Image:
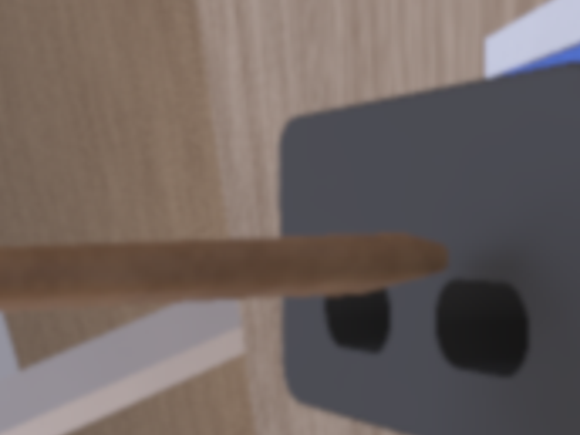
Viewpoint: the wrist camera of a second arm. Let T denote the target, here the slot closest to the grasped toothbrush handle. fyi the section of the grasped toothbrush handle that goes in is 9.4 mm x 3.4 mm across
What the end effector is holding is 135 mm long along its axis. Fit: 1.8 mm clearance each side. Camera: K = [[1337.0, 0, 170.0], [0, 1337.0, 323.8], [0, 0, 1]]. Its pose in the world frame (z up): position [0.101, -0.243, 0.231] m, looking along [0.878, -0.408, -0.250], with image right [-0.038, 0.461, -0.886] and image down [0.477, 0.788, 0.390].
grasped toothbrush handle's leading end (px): (426, 261)
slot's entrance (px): (479, 326)
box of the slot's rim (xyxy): [434, 278, 529, 377]
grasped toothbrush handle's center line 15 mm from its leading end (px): (238, 269)
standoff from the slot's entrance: 4.3 mm
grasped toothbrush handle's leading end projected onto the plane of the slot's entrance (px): (478, 259)
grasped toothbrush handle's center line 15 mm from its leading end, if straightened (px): (233, 269)

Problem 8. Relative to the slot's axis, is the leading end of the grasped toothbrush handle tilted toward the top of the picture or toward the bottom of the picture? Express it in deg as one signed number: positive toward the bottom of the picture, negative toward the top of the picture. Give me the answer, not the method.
0

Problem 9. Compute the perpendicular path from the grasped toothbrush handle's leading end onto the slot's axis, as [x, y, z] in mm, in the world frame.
[2.7, 3.8, 1.7]

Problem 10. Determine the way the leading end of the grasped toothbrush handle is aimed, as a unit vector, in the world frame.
[0.27, 0.23, -0.94]

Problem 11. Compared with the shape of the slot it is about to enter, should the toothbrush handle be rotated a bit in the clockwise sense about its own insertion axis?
Yes

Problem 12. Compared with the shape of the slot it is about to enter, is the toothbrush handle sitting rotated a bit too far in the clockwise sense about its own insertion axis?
No

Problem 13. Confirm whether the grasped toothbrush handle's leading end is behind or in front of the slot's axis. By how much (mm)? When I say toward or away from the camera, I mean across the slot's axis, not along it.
0.3 mm in front

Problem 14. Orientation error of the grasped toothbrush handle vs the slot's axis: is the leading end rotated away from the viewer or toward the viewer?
away

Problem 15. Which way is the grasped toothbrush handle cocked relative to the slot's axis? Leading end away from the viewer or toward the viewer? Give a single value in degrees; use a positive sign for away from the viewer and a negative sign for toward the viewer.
3

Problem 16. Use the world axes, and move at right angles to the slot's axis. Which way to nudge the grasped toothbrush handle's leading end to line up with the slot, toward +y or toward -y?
+y

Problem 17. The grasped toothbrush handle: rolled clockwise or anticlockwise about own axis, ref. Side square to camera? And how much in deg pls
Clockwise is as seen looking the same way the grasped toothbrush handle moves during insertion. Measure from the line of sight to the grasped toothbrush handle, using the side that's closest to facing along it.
7° anticlockwise
